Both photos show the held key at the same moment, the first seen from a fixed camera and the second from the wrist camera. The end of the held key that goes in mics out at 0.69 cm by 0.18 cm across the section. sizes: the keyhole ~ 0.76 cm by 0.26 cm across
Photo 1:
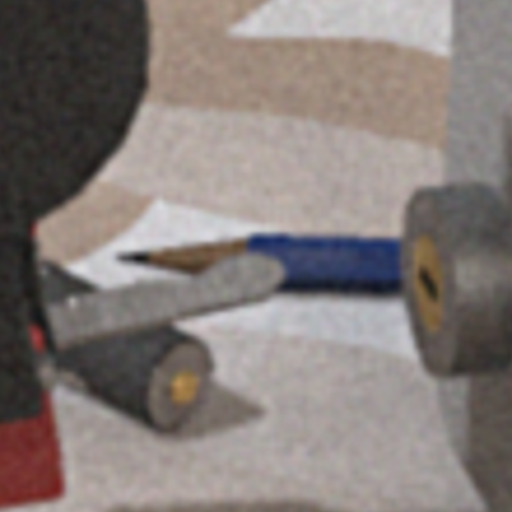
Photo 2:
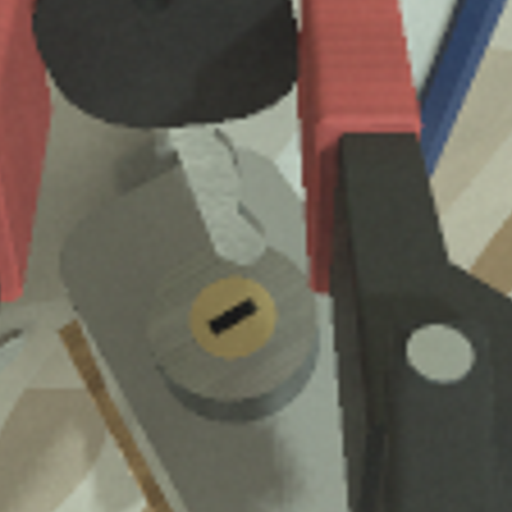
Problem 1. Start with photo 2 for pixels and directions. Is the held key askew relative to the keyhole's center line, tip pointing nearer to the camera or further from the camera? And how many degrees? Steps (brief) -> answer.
Tip at (247, 258)
50 mm back along its center line: (161, 15)
If it were straight, that would be at (212, 27)
The difference has a component of 22.6 px further from the camera
At about 7.51 px/mm, that's 22.6 / 7.51 = 3.0 mm
Its back end leans asin(3.0 / 50) = 3° that way, so its tip points nearer to the camera
Final answer: nearer, 3°
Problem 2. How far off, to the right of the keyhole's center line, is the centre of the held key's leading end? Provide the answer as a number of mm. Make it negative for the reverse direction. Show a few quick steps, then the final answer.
Tip at (247, 258), keyhole at (232, 316)
Gap along the axis ≈ 20.0 mm
Pushed straight in, it lands at (256, 321)
Its miss has a component of 22.6 px to the right
Scale that way ≈ 6.77 px/mm
Offset = 22.6 / 6.77 = 3.3 mm
Final answer: 3.3
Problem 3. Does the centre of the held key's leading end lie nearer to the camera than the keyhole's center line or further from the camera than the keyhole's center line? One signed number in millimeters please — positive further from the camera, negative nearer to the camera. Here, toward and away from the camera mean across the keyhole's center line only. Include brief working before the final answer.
Photo 2: tip at (247, 258), keyhole at (232, 316)
Photo 1: tip at (281, 271), keyhole at (428, 283)
Let g be the gap along the axis, d the offset away from photo 2's camera, and s the offset to the right in photo 2
s ≈ 3.3 mm
In photo 2 it looks 7.2 mm out along the axis: 0.43 g + 0.9 d - 0.02 s = 7.2
In photo 1 it looks 19.5 mm out along the axis: 0.96 g + 0.22 d + 0.18 s = 19.5
Solving: g = 20.0 mm, d = -1.5 mm
Final answer: -1.5
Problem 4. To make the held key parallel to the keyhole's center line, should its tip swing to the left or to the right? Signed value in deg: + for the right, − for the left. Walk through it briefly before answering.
Tip at (247, 258)
50 mm back along its center line: (161, 15)
If it were straight, that would be at (212, 27)
The difference has a component of 48.5 px to the left
At about 9.76 px/mm, that's 48.5 / 9.76 = 5.0 mm
Its back end leans asin(5.0 / 50) = 6° that way, so its tip points to the right
Final answer: -6
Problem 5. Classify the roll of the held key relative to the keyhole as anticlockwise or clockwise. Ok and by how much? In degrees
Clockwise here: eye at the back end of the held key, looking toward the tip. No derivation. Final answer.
clockwise, 30°
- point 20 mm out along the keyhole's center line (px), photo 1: (285, 297)
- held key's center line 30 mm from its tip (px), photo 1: (66, 319)
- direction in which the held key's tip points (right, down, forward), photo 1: [0.94, -0.13, 0.31]
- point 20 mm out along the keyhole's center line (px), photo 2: (221, 253)
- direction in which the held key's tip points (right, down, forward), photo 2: [0.15, 0.65, 0.75]
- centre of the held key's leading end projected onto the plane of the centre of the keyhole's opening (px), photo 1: (423, 256)
